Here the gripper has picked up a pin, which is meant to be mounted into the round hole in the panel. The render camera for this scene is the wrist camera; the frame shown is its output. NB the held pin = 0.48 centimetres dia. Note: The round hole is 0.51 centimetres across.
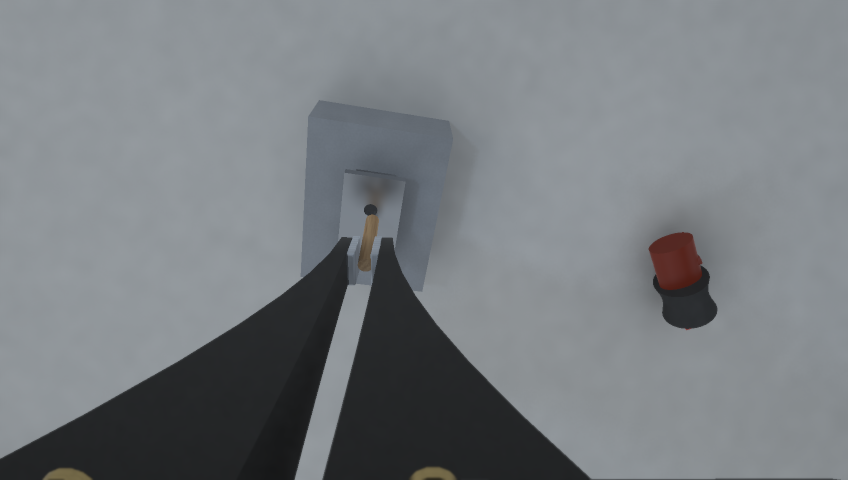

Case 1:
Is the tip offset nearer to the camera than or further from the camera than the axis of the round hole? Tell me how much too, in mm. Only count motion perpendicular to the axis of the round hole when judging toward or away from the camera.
2.2 mm further
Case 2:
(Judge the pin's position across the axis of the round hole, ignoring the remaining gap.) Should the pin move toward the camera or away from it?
toward
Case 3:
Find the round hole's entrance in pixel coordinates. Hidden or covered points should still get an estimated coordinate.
(370, 210)
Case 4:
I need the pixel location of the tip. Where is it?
(372, 220)
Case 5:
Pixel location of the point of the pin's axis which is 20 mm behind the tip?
(367, 248)
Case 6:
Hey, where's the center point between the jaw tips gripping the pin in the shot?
(367, 250)
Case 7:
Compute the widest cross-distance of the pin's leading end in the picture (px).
13
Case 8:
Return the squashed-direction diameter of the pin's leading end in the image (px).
11
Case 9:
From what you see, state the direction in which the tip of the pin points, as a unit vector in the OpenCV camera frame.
[-0.02, -0.51, 0.86]
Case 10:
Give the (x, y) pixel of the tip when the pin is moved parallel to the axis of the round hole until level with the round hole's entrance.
(373, 215)
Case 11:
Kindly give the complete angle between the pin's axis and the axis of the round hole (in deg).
1
